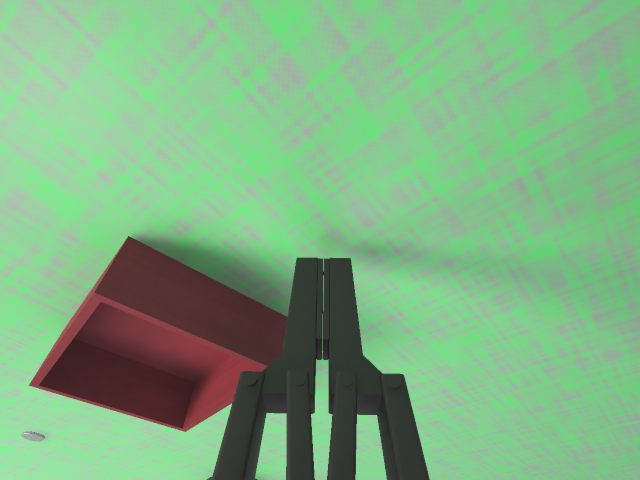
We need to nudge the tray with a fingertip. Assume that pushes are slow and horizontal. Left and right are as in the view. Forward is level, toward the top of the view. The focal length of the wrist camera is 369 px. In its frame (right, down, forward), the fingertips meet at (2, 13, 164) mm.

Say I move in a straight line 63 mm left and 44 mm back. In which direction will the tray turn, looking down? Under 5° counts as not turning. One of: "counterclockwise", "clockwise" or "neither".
neither
